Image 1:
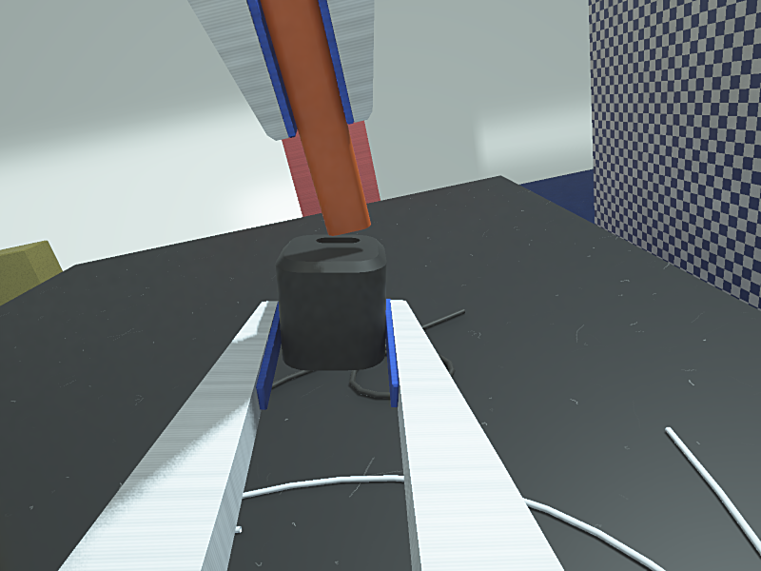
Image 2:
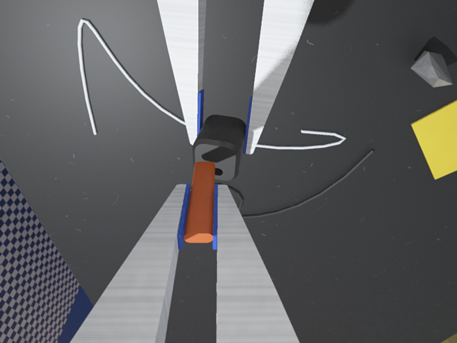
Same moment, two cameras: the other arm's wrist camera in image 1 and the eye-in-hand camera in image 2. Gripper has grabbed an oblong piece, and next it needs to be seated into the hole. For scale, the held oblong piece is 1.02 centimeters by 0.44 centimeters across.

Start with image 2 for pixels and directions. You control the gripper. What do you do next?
Tilt the oblong piece's rear end 9.2 degrees left and 13.5 degrees farther from the camera, pivoting on its tip. Move the oblong piece 4.9 mm right and 6.1 mm farther from the camera. Then push it straight in.
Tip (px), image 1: (349, 228)
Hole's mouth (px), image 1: (338, 240)
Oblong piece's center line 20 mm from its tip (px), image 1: (326, 142)
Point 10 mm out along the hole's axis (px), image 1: (337, 199)
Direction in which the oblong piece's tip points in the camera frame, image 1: [0.20, 0.83, 0.52]
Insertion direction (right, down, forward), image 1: [-0.01, 0.93, 0.36]
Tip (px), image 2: (204, 165)
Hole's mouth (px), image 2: (212, 171)
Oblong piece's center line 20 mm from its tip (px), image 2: (202, 188)
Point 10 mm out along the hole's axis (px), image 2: (208, 183)
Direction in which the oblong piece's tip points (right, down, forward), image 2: [-0.03, -0.53, 0.85]
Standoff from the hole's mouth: 4.8 mm
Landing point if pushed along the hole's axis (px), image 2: (207, 159)
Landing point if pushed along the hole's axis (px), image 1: (349, 248)
